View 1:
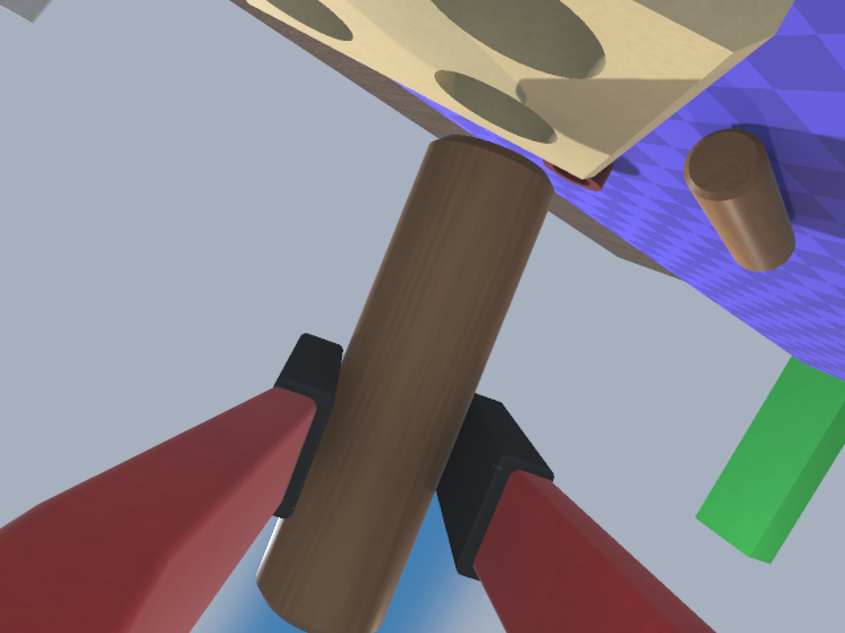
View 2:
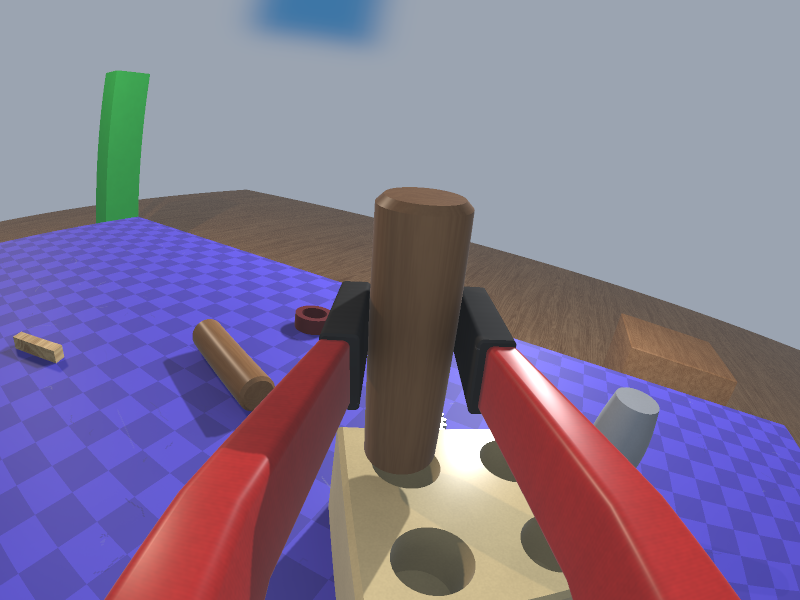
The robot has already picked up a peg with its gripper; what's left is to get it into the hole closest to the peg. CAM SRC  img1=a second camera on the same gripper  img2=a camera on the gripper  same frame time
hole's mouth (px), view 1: (495, 108)
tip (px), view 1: (495, 160)
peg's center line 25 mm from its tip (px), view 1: (443, 289)
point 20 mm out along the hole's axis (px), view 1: (443, 206)
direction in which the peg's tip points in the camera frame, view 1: [0.37, -0.93, 0.00]
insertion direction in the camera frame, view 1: [0.47, -0.88, -0.09]
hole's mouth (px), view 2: (406, 463)
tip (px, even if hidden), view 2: (399, 451)
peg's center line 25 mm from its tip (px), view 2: (405, 396)
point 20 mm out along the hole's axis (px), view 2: (416, 421)
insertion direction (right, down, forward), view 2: [-0.17, 0.92, 0.34]
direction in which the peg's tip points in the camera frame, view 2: [-0.07, 0.89, 0.45]
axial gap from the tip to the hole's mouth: 9 mm
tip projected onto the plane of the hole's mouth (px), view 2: (395, 469)
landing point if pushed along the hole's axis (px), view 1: (519, 116)
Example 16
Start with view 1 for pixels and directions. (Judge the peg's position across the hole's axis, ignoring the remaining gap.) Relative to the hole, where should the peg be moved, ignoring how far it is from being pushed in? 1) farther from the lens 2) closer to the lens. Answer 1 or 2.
1
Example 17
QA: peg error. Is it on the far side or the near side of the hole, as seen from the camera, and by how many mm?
Near side, 3 mm
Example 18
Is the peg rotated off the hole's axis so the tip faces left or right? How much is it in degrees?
6° left
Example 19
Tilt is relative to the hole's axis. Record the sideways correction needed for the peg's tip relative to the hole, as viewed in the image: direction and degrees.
Right, 6°
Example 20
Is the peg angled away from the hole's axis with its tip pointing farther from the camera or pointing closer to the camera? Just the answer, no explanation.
farther
